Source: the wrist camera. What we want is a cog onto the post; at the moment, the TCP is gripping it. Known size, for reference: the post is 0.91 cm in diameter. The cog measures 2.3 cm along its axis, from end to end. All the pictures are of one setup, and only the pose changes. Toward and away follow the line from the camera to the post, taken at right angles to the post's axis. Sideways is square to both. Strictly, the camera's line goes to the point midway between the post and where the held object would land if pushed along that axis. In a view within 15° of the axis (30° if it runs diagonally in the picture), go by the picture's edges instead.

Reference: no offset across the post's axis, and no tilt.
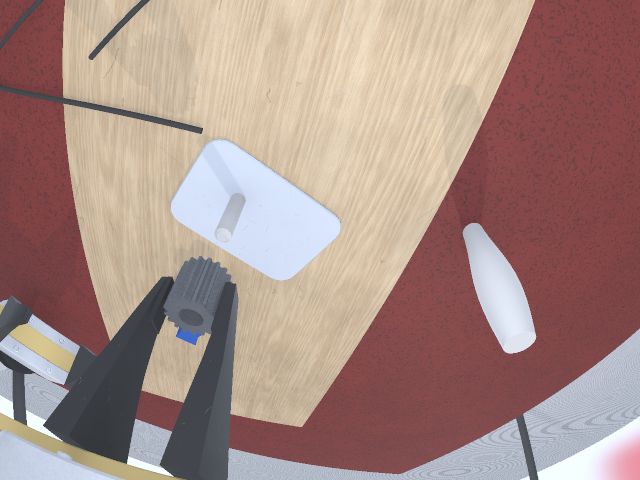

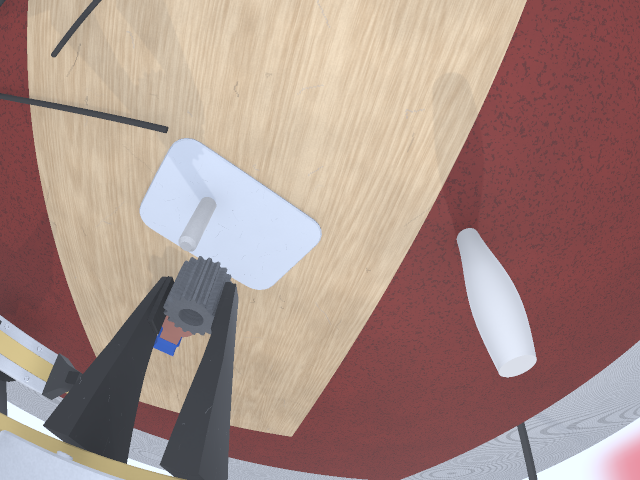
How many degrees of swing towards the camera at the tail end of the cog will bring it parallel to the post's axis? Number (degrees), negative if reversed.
0

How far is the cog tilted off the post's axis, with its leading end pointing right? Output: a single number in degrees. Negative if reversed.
0

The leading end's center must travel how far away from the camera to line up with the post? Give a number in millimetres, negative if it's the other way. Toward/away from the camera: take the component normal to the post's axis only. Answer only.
-1

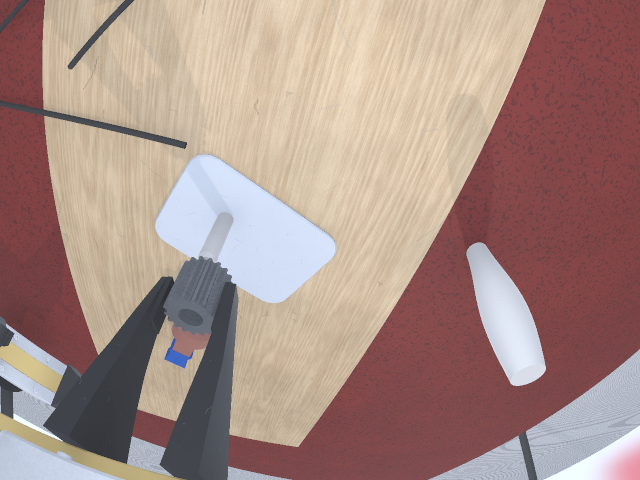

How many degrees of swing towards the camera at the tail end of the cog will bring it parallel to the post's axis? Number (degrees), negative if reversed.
+2

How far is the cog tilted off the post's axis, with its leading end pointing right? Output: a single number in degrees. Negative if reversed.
0
